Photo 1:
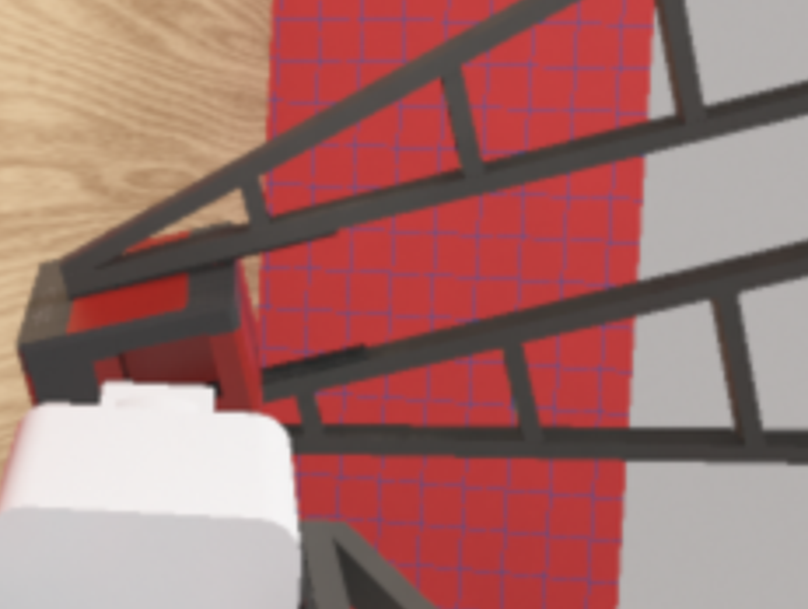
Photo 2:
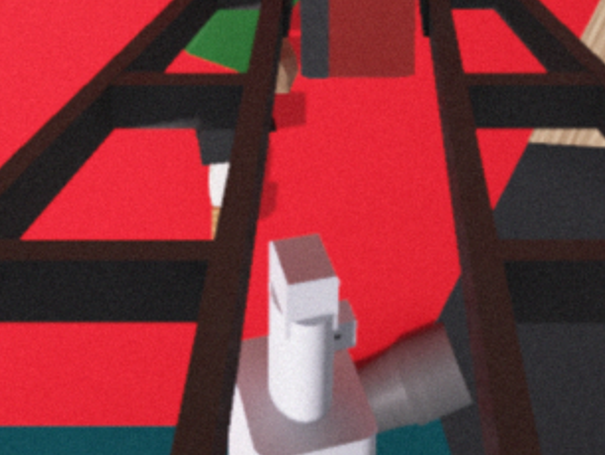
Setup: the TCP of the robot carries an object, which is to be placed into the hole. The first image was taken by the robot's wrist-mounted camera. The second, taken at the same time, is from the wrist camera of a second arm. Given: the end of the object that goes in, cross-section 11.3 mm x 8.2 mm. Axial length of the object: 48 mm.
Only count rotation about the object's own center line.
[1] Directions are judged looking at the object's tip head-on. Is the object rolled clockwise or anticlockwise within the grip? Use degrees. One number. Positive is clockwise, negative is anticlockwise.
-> -1
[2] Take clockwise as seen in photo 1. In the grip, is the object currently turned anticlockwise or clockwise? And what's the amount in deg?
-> 1° clockwise
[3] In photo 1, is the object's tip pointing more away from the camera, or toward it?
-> away
